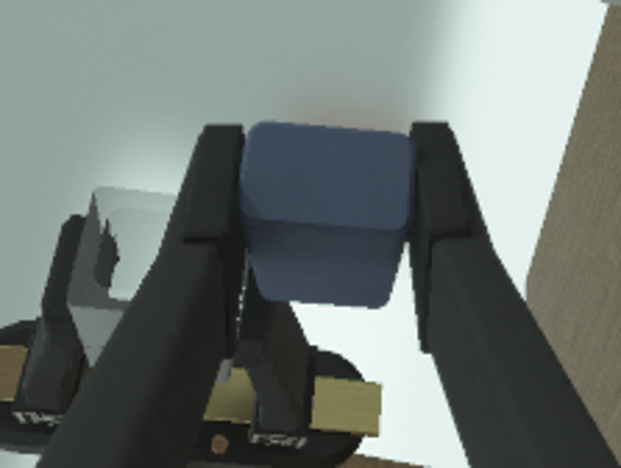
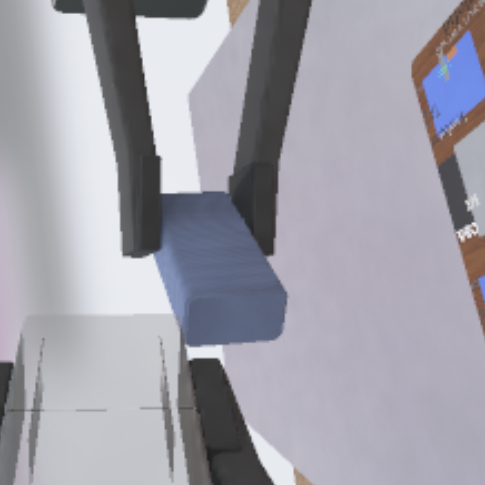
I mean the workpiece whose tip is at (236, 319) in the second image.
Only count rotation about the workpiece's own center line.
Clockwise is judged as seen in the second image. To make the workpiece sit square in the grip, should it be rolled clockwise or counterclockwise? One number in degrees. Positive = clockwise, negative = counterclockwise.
+6
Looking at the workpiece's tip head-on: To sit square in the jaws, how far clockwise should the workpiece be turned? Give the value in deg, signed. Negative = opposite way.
+6
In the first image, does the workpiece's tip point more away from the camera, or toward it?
Away
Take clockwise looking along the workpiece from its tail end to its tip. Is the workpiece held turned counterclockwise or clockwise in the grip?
Clockwise
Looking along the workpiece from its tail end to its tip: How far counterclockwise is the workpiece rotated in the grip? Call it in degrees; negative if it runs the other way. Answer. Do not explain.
-6
